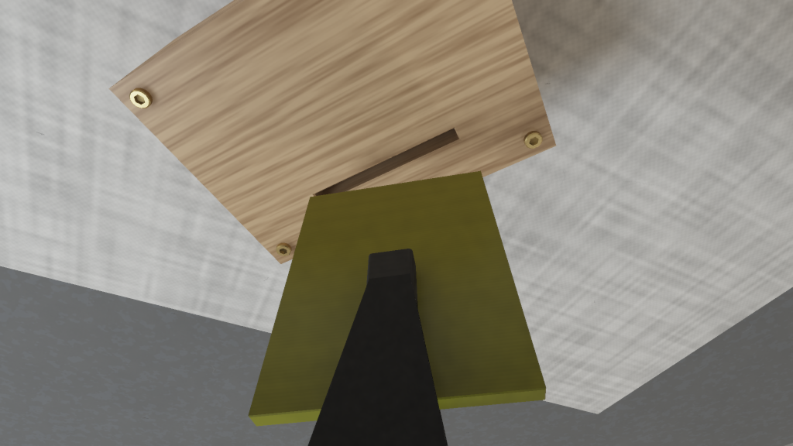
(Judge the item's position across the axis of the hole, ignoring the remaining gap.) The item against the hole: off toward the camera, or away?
toward the camera
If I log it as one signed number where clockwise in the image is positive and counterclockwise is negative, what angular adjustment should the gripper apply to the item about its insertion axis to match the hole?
-17.0°
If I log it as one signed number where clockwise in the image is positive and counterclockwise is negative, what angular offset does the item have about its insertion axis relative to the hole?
17.0°
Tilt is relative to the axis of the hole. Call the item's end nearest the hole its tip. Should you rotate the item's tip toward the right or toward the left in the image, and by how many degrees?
Toward the left, 1.9°
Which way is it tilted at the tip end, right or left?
right
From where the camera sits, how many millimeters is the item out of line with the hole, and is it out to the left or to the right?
2.7 mm, to the right
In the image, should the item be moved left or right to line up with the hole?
Left
